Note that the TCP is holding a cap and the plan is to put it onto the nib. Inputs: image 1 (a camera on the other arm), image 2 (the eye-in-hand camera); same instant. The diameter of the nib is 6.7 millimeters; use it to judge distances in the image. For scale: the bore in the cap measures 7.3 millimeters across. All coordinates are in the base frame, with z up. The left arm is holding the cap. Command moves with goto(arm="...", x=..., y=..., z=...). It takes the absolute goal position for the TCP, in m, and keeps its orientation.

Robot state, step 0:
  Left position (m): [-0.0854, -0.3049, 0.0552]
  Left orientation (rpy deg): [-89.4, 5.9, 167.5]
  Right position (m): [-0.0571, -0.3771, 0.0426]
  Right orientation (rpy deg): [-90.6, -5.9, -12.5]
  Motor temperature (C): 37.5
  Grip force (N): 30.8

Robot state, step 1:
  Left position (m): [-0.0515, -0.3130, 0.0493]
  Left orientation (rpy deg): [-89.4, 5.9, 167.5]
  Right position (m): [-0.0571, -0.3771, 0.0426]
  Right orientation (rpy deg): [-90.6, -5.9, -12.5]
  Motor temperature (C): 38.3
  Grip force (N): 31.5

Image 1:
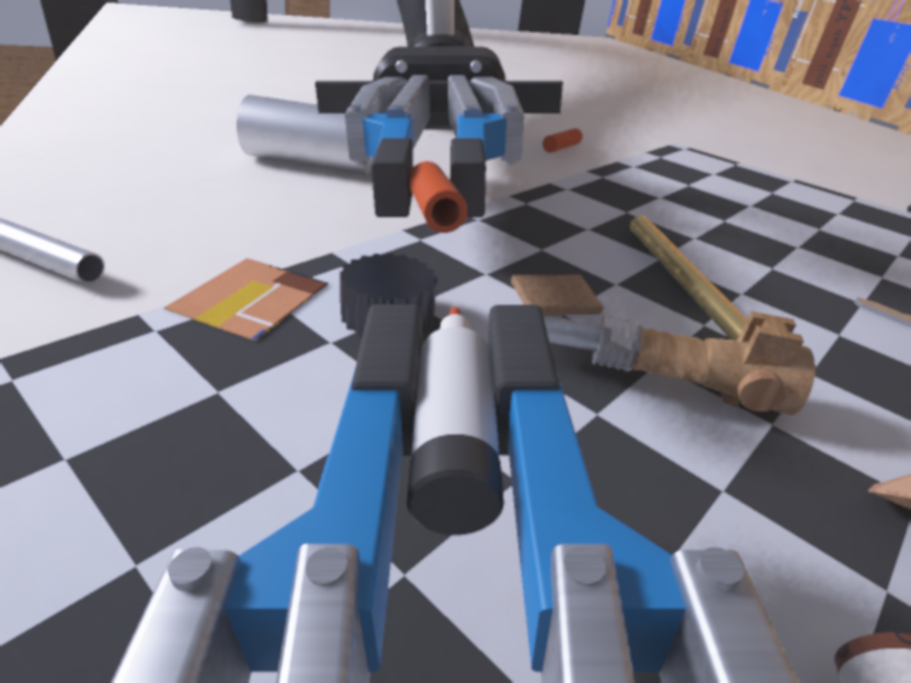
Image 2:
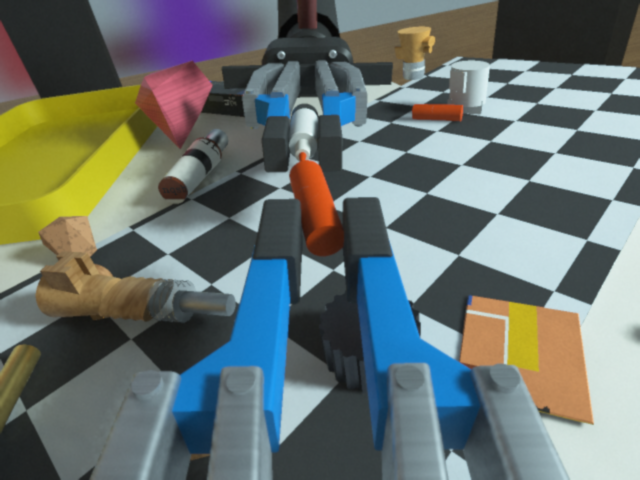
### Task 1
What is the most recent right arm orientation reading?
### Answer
[-90.6, -5.9, -12.5]
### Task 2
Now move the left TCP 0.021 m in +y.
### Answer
goto(arm="left", x=-0.0515, y=-0.2920, z=0.0493)
